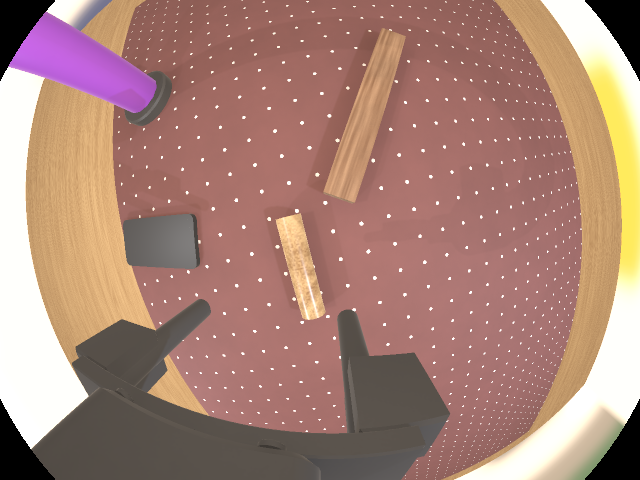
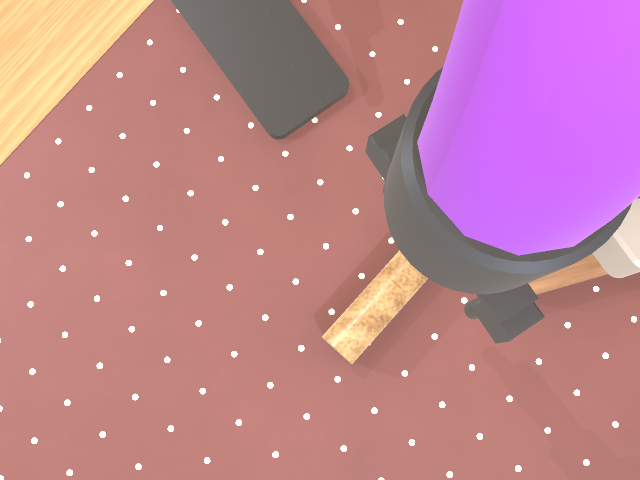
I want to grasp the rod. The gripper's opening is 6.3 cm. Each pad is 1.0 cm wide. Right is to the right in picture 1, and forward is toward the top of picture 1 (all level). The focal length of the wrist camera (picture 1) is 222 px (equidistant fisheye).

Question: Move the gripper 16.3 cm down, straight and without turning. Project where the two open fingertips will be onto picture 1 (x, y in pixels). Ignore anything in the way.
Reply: (276, 252) and (330, 253)

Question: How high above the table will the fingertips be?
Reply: -1.4 cm

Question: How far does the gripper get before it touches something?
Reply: About 14.9 cm
